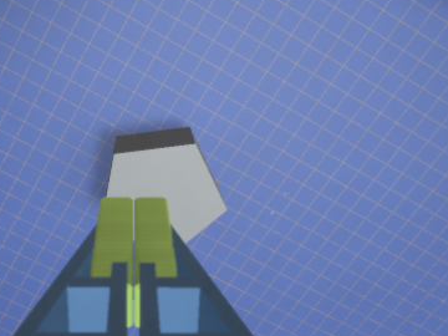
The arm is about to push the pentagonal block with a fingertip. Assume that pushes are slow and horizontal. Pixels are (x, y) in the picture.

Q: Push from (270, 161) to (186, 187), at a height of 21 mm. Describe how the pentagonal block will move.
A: It slides along with almost no turn.
